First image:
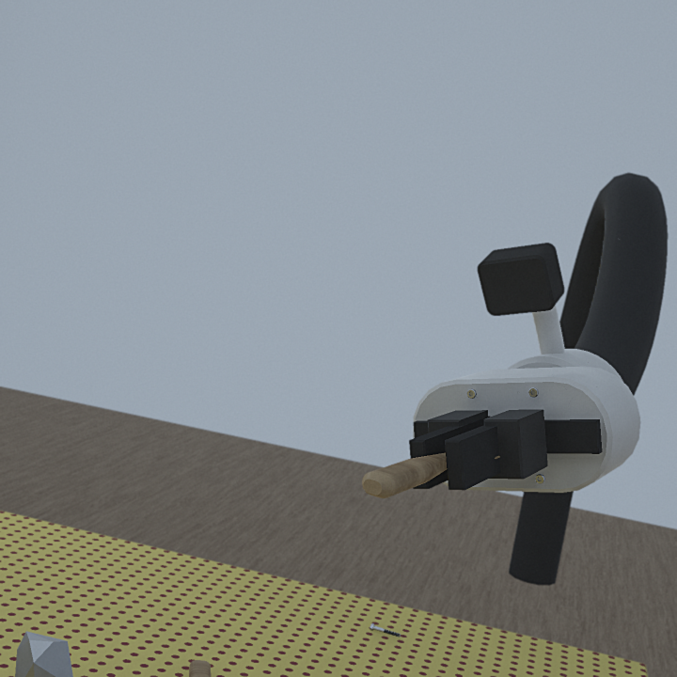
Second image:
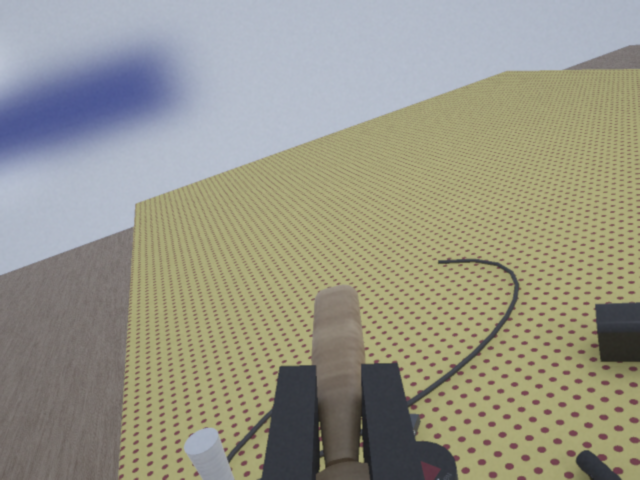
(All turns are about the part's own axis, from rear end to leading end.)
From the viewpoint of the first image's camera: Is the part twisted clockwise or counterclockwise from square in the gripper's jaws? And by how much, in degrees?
clockwise, 14°
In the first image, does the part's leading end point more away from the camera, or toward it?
toward
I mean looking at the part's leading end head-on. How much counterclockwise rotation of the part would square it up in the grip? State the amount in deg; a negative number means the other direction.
+14
